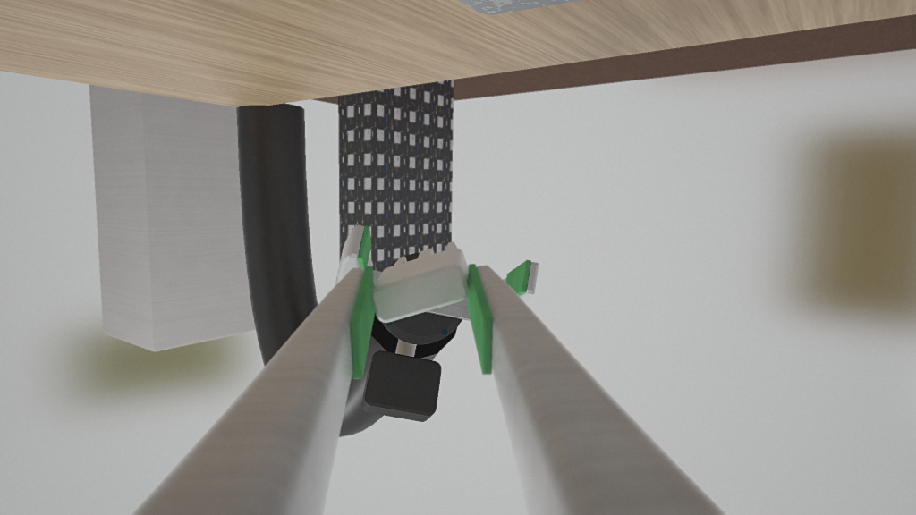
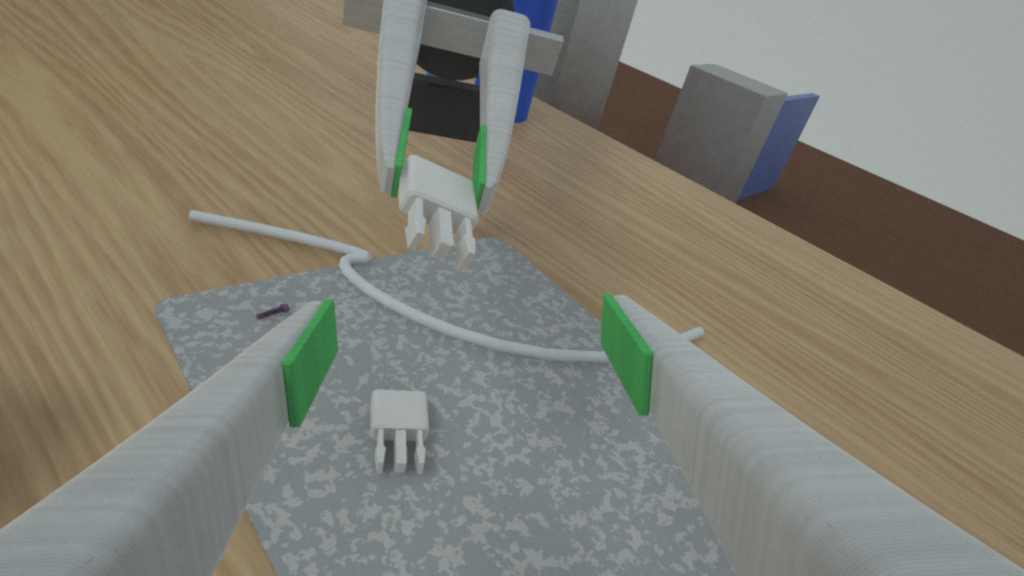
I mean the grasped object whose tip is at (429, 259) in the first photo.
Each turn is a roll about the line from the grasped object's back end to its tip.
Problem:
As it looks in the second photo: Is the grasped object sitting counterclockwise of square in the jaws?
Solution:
no

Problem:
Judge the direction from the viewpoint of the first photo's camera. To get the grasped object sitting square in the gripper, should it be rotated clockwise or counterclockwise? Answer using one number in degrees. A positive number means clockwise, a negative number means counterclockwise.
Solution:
17
